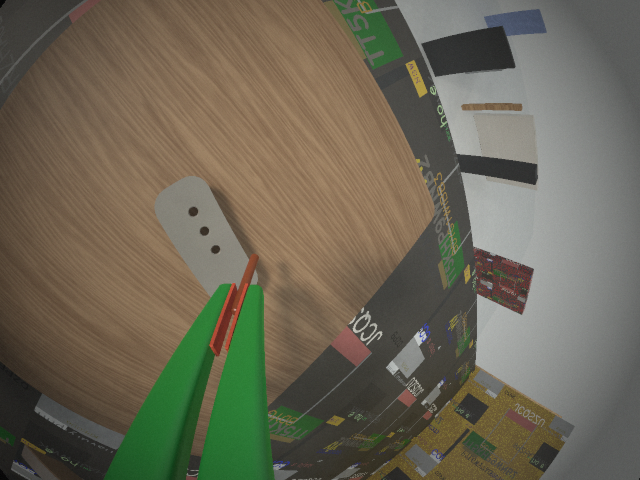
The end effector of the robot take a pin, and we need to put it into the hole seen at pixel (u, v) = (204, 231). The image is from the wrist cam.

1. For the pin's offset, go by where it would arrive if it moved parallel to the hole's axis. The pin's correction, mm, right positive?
-23.6 mm
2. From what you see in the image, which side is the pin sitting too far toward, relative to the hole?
The right
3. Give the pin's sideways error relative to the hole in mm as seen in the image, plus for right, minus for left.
+23.6 mm
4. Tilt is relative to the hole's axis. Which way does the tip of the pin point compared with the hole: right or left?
Right
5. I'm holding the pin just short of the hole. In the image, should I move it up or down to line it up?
up
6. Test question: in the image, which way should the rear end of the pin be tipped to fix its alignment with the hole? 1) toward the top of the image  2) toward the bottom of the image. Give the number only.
1
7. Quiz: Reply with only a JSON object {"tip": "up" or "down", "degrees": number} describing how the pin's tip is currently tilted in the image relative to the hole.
{"tip": "up", "degrees": 14}
